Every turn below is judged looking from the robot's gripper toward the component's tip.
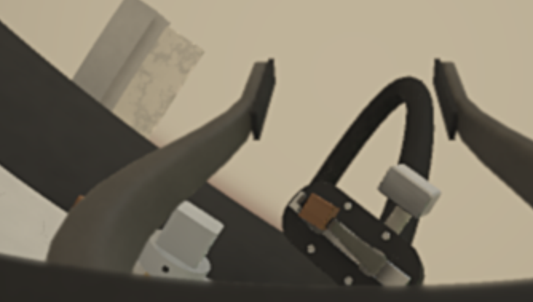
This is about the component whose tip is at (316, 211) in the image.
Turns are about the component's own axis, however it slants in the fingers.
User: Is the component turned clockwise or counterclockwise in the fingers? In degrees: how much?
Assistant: 7 deg clockwise
